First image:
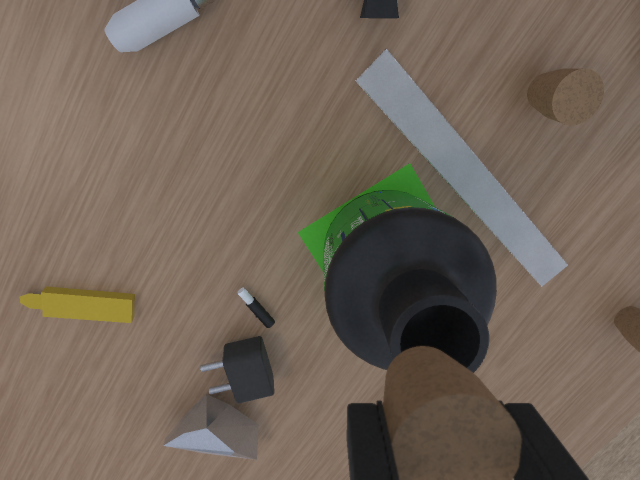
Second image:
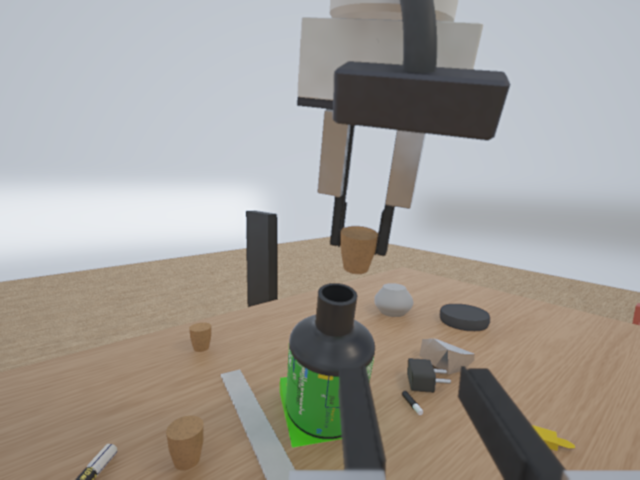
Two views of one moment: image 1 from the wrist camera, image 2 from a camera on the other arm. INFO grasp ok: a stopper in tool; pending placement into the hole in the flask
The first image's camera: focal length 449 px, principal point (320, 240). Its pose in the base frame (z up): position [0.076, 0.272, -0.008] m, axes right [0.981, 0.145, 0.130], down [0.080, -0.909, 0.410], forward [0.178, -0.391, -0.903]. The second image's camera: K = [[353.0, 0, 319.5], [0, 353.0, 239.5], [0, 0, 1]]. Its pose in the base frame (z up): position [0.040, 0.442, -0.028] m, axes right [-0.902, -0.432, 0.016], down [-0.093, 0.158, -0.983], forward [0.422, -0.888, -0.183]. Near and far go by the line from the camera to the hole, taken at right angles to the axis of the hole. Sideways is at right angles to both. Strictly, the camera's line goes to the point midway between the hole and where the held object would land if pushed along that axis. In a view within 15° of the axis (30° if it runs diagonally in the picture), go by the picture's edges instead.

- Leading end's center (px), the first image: (420, 379)
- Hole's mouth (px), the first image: (440, 342)
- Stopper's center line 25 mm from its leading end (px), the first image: (449, 439)
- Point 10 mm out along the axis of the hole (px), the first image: (448, 356)
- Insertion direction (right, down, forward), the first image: [0.00, -0.21, 0.98]
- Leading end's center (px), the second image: (355, 268)
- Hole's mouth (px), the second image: (337, 293)
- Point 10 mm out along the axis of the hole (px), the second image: (338, 282)
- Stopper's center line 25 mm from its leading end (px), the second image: (359, 238)
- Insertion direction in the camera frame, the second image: [-0.08, 0.91, 0.41]
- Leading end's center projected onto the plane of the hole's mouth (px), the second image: (351, 298)
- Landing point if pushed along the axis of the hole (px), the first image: (402, 336)
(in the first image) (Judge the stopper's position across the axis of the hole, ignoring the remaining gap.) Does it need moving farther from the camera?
Yes.
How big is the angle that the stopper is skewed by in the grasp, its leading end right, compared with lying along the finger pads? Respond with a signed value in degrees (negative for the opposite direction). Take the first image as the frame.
-1
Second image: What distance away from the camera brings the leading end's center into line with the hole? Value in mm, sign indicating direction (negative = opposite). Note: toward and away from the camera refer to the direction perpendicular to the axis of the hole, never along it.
4.5
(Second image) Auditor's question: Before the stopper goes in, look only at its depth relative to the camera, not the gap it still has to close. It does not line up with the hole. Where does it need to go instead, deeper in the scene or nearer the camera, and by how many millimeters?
Deeper in the scene, 4.5 mm
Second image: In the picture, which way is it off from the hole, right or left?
right
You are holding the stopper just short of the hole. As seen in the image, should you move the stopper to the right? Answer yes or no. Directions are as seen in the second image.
No
